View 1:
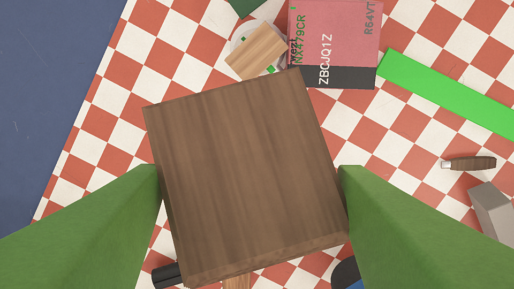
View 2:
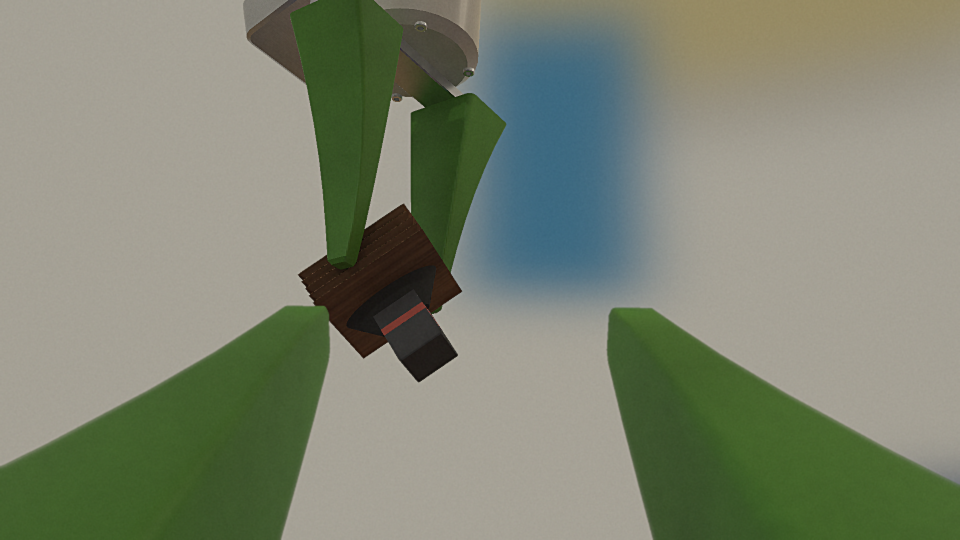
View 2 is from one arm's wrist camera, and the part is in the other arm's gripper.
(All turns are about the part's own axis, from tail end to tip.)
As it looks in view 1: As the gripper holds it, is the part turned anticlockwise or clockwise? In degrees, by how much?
anticlockwise, 16°

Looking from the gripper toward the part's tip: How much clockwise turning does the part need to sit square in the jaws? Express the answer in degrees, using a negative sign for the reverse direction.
16

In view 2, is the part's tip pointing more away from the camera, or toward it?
toward

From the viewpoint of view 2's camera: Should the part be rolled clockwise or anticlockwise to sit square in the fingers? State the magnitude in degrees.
anticlockwise, 16°
